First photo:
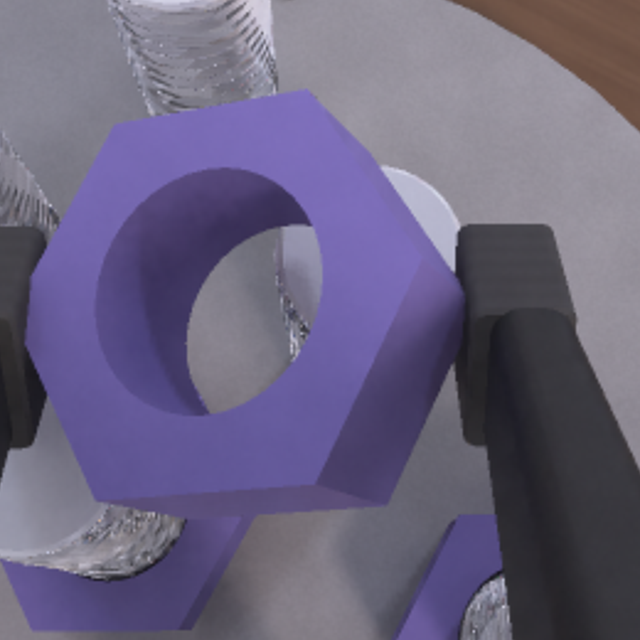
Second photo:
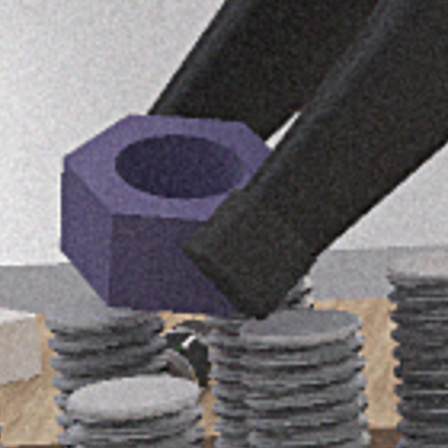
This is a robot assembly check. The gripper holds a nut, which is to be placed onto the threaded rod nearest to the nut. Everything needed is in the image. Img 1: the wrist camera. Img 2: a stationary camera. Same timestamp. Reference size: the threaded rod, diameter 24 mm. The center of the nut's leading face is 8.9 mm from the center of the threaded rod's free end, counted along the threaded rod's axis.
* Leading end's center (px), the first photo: (285, 331)
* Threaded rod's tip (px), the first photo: (371, 252)
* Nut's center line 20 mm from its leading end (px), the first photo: (207, 287)
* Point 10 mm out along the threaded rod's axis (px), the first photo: (374, 228)
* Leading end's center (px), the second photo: (174, 260)
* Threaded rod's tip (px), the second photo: (103, 307)
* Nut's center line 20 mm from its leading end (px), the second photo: (179, 168)
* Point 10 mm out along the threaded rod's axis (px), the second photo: (99, 256)
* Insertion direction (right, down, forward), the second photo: [0.08, 0.94, 0.32]
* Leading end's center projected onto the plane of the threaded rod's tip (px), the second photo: (178, 305)
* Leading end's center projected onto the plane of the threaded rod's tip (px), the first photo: (288, 347)
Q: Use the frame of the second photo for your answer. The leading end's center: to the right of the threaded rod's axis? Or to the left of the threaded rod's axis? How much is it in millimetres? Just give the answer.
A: Right, 14.5 mm
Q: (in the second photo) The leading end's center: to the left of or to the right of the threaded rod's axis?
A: Right
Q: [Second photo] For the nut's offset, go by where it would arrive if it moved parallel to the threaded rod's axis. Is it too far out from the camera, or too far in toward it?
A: Too far in toward the camera, 5.0 mm.
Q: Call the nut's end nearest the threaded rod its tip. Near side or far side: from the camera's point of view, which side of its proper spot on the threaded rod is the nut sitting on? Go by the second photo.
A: Near side
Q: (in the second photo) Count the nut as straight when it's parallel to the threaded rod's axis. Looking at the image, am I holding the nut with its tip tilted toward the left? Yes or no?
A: Yes
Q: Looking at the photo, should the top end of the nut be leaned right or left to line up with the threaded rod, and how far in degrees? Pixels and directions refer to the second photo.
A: Left, 7°
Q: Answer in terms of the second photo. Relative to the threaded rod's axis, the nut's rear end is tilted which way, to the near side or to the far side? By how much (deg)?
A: Near side, 19°
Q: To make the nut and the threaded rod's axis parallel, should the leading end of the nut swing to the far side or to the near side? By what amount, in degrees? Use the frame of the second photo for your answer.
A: Near side, 19°
